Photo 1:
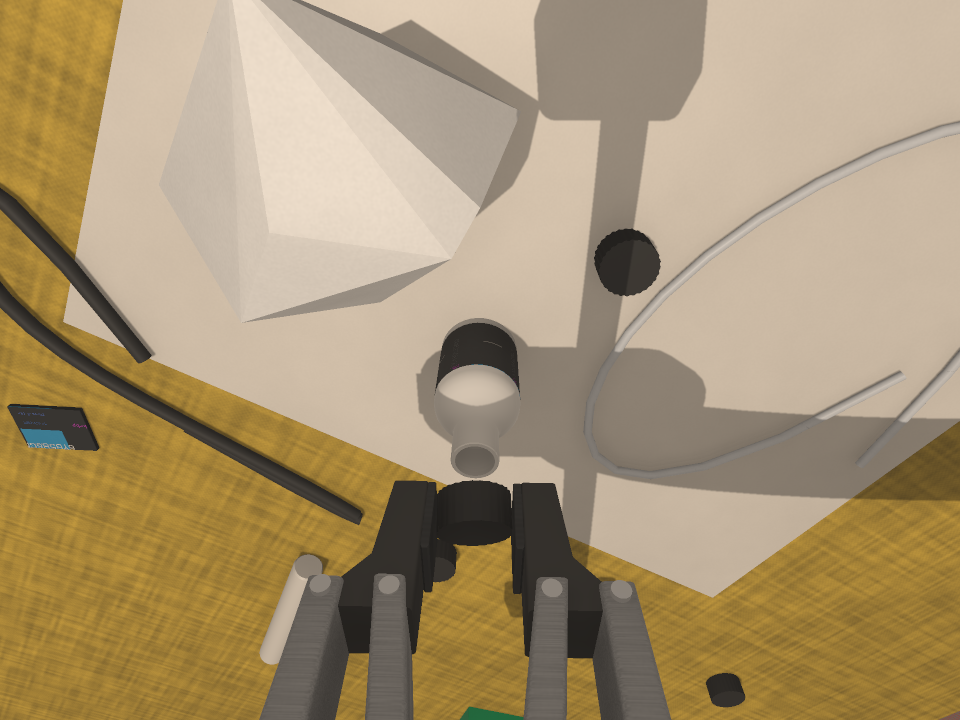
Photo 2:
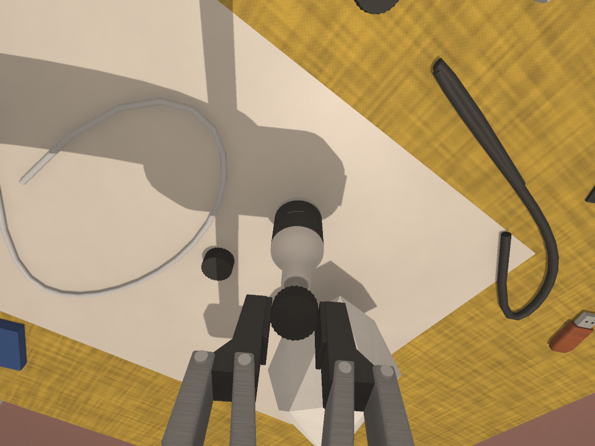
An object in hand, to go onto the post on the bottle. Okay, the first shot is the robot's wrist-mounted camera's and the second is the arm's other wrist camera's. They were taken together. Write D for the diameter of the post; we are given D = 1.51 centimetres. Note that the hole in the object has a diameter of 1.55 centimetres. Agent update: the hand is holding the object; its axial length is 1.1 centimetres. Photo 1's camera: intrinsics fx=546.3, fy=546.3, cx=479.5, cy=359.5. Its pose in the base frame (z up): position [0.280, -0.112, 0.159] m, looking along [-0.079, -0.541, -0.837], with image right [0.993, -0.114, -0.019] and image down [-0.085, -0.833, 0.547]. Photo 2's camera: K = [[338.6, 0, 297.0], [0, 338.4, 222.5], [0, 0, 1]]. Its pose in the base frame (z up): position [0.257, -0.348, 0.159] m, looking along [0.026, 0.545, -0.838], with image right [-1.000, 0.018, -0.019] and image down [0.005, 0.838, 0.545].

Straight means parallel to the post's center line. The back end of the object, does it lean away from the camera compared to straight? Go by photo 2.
No

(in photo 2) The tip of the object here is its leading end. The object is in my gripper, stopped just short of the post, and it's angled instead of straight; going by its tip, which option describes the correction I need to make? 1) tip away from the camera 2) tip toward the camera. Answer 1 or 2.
2
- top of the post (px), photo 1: (474, 461)
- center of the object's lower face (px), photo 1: (473, 495)
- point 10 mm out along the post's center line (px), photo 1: (474, 485)
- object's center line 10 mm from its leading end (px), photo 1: (474, 529)
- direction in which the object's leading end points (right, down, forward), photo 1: [-0.03, -0.81, 0.59]
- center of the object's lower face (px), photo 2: (295, 306)
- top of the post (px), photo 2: (296, 286)
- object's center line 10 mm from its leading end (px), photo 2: (294, 317)
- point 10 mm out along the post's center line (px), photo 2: (295, 300)
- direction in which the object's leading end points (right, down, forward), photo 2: [0.03, -0.21, 0.98]
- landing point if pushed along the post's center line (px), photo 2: (295, 285)
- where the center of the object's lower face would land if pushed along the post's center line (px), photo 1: (475, 461)
